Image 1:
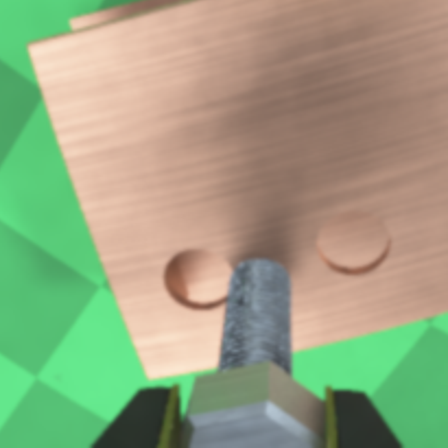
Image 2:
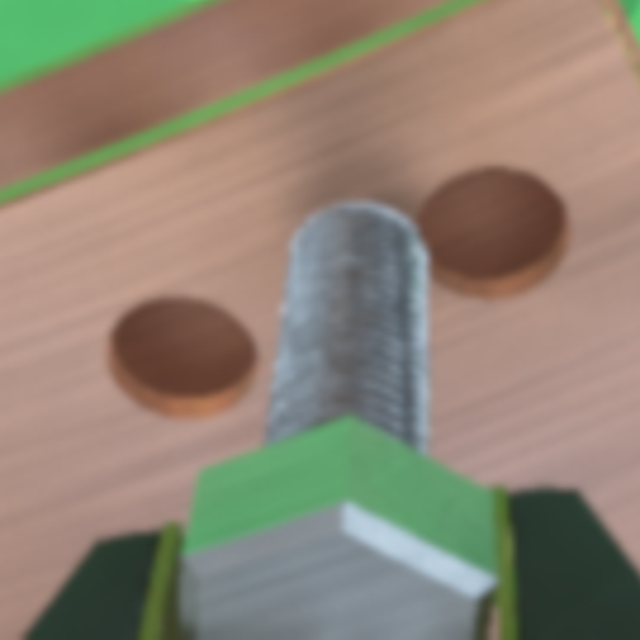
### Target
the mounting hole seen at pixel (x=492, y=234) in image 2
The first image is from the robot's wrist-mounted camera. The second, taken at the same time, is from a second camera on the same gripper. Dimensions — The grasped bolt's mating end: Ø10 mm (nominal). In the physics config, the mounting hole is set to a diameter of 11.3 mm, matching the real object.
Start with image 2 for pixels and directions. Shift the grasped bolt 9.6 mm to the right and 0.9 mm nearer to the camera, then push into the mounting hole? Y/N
Yes. It's already straight, so go ahead.
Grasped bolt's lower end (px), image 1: (260,283)
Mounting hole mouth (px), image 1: (198,280)
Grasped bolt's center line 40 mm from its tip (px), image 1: (250,440)
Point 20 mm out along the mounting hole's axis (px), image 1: (180,342)
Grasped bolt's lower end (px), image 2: (358,258)
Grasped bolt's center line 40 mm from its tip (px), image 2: (337,594)
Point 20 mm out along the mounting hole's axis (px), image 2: (516,382)
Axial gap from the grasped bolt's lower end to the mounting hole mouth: 0.4 mm
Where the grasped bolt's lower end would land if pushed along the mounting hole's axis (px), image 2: (358,255)
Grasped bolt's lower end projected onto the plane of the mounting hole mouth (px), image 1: (260,282)
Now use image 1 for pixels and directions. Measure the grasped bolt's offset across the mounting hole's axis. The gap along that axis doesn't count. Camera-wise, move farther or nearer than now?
Farther
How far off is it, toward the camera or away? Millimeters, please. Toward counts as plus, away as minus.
+2.0 mm
